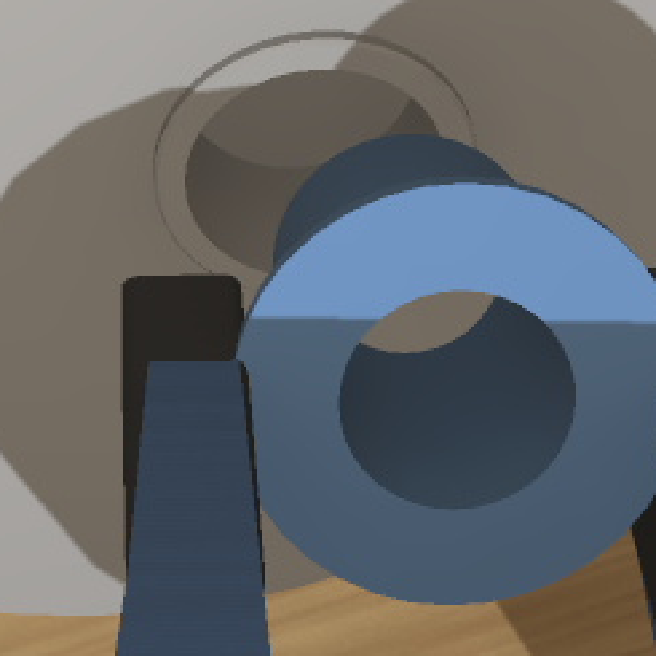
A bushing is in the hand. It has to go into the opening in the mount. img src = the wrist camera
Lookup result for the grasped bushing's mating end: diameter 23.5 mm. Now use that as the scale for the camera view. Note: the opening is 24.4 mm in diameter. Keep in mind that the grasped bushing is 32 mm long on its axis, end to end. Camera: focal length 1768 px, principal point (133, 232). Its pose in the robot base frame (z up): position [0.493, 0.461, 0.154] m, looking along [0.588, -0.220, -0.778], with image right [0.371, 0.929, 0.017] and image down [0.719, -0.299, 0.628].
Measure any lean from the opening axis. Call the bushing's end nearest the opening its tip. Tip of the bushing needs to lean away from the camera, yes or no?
No
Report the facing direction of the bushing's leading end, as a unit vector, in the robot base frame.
[0.37, -0.09, -0.92]
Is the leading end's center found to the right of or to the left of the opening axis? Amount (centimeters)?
0.7 cm right
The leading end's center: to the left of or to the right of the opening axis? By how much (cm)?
0.7 cm right
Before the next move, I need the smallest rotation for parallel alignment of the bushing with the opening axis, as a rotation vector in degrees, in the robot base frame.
[5, 22, 0]
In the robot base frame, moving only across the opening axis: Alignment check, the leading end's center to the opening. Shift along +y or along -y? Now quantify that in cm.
0.6 cm -y
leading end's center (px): (407, 264)
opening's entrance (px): (315, 178)
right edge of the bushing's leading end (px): (541, 238)
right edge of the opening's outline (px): (445, 153)
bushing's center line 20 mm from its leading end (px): (435, 343)
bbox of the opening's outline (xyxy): [185, 69, 445, 277]
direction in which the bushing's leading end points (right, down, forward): [0.04, -0.28, 0.96]
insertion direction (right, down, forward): [-0.02, -0.63, 0.78]
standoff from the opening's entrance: 1.3 cm
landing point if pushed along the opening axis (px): (387, 173)
